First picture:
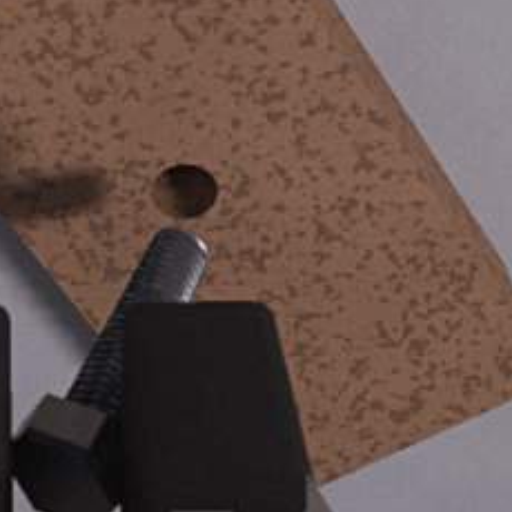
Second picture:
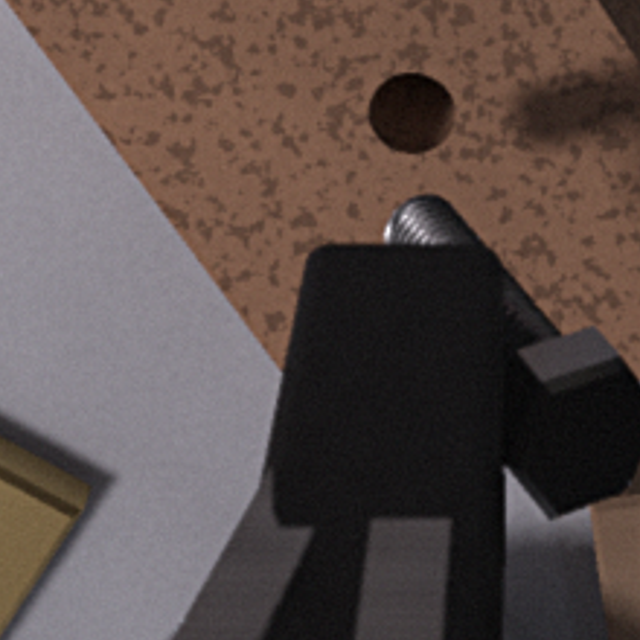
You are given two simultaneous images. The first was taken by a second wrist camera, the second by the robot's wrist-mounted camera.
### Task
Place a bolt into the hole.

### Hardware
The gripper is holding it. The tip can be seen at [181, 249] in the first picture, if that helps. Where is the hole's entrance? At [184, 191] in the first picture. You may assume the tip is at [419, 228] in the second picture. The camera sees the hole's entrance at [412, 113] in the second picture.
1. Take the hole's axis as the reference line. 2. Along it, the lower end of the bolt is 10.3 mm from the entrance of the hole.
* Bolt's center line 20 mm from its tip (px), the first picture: [81, 439]
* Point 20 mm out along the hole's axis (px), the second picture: [384, 284]
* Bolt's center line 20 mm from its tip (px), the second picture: [556, 401]
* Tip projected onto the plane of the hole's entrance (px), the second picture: [430, 145]
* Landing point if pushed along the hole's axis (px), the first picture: [171, 169]

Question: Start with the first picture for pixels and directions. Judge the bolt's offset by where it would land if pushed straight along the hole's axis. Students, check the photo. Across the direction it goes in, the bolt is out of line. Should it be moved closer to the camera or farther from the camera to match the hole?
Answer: Farther

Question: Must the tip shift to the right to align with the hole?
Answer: Yes

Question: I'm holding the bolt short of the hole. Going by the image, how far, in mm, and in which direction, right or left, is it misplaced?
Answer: 1 mm, left

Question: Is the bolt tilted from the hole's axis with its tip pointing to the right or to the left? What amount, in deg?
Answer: Right, 26 degrees

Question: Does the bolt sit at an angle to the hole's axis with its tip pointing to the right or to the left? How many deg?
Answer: Right, 26 degrees

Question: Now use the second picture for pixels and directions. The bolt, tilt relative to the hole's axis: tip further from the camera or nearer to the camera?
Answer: Further
